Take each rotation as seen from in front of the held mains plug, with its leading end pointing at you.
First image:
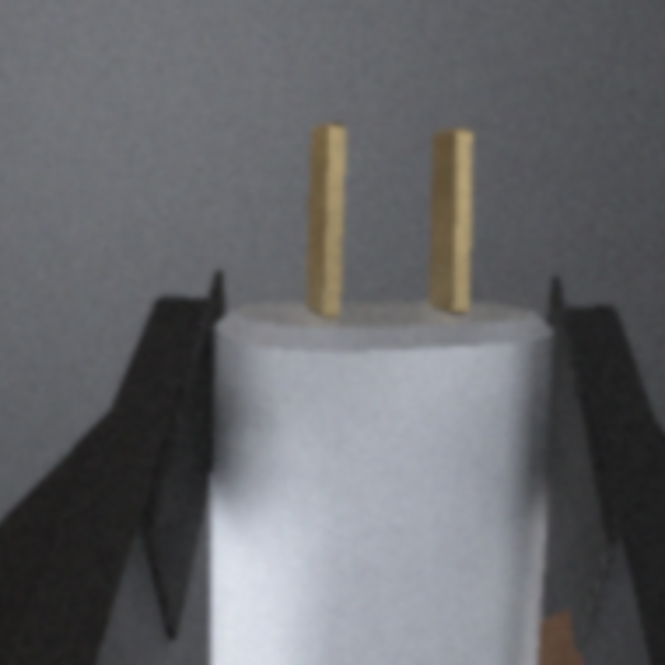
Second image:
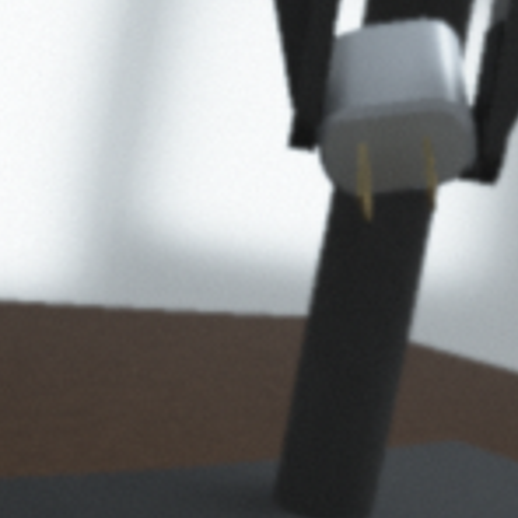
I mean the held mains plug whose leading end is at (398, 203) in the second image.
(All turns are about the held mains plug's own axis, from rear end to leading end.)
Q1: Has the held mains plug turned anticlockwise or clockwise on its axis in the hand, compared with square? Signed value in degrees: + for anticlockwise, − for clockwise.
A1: 20
